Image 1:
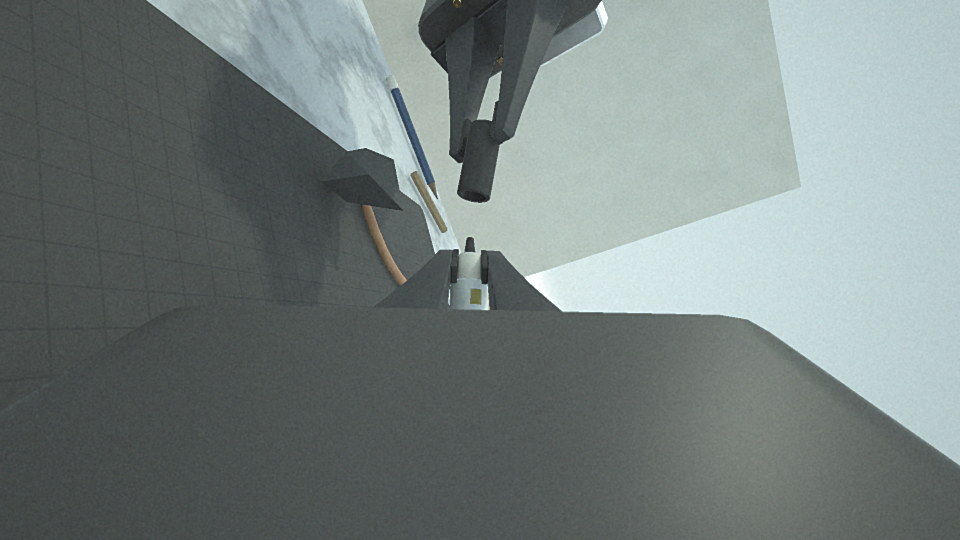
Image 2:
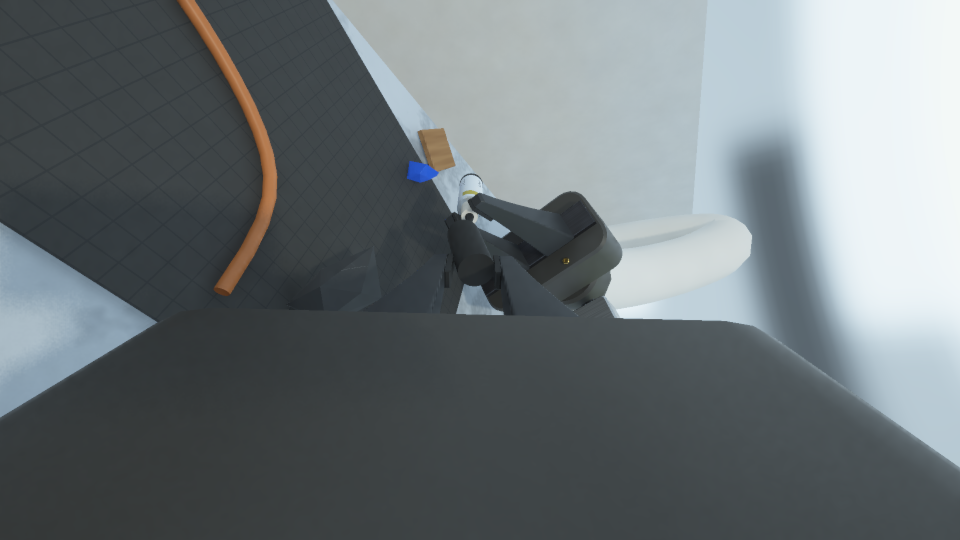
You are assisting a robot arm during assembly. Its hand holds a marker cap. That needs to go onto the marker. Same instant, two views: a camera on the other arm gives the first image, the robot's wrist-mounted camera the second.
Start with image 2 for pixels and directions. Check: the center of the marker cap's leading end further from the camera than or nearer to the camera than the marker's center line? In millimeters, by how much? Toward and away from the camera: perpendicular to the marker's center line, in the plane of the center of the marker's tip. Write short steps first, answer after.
Image 2: leading end at (462, 234), marker at (469, 222)
Image 1: leading end at (473, 196), marker at (470, 238)
Let g be the gap along the axis, d the offset away from image 2's camera, and s the offset to the right in image 2
s ≈ -2.7 mm
In image 2 it looks 5.4 mm out along the axis: 0.42 g + 0.91 d + 0.01 s = 5.4
In image 1 it looks 18.7 mm out along the axis: 0.93 g + 0.27 d + 0.27 s = 18.7
Solving: g = 22.1 mm, d = -4.2 mm
=> 4.2 mm nearer
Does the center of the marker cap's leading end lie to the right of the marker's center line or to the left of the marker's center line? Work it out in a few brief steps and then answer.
Leading end at (462, 234), marker at (469, 222)
Gap along the axis ≈ 22.1 mm
Pushed straight on, it lands at (464, 215)
Its miss has a component of 5.1 px to the left
Scale that way ≈ 1.91 px/mm
Offset = 5.1 / 1.91 = 2.7 mm
=> Left
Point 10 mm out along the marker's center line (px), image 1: (470, 216)
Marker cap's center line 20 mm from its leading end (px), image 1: (481, 155)
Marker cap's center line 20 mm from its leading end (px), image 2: (470, 254)
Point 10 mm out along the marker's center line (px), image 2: (468, 231)
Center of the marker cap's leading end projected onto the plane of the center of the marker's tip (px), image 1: (472, 242)
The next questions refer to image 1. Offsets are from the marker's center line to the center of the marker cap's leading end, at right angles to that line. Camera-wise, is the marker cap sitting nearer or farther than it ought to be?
farther
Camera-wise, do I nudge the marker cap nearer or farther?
nearer
